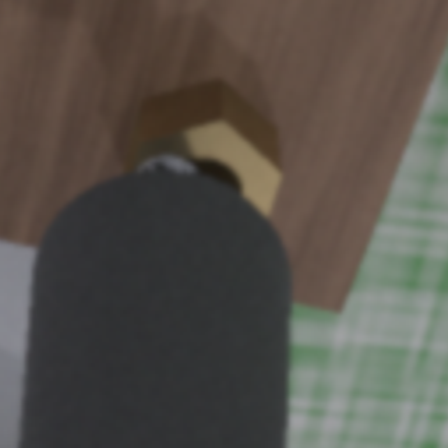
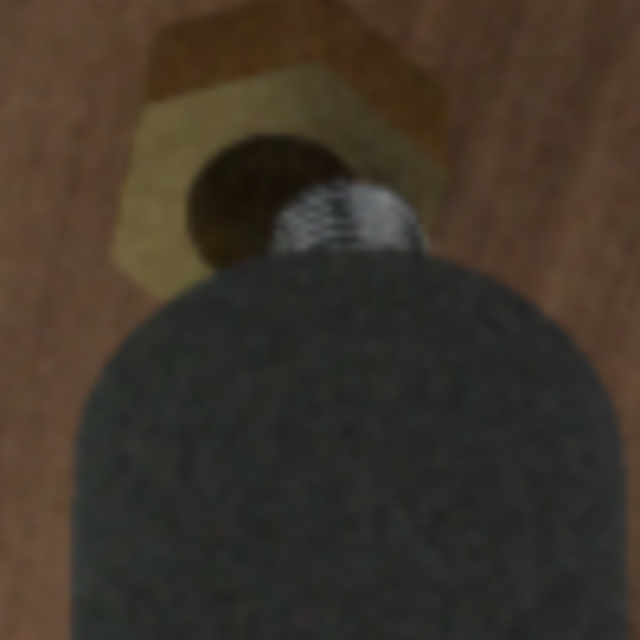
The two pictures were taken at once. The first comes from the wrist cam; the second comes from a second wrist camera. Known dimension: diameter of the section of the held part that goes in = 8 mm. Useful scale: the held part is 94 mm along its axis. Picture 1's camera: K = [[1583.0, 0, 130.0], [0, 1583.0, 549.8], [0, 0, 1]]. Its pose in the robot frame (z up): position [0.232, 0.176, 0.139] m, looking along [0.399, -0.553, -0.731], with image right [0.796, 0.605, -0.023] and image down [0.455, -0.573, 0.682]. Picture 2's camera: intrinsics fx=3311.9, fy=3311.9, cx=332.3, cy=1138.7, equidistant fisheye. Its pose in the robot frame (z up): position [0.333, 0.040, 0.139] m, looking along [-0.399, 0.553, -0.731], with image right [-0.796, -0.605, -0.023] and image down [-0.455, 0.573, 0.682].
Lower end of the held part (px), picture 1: [167, 188]
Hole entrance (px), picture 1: [200, 195]
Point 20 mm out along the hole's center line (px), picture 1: [202, 297]
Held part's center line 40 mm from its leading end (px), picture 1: [155, 393]
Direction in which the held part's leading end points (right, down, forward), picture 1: [0.04, -0.64, 0.77]
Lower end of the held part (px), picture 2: [348, 242]
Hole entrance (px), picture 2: [277, 215]
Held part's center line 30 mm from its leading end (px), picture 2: [349, 587]
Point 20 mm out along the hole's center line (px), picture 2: [261, 409]
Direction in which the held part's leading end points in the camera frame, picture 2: [0.00, -0.72, 0.69]
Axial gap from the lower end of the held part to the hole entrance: 0.6 mm
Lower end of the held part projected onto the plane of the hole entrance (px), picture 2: [348, 236]
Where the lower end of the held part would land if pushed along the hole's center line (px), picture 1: [167, 185]
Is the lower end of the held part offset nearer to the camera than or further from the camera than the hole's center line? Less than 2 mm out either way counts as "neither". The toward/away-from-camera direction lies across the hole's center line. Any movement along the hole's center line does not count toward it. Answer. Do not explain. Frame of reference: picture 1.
neither
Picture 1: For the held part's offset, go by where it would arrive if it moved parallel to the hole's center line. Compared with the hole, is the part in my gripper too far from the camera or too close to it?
It's too close to the camera.
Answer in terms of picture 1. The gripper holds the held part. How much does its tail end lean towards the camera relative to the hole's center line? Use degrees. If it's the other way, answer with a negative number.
3
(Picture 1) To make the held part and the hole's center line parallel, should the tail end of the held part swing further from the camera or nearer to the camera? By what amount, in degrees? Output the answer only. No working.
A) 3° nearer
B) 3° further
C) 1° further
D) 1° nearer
B
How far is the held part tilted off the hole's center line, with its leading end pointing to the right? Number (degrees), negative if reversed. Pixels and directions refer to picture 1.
1
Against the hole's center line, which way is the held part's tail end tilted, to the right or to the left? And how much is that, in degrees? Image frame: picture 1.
Left, 1°
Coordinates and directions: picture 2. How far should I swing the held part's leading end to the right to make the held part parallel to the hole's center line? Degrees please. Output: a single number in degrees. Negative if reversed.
1
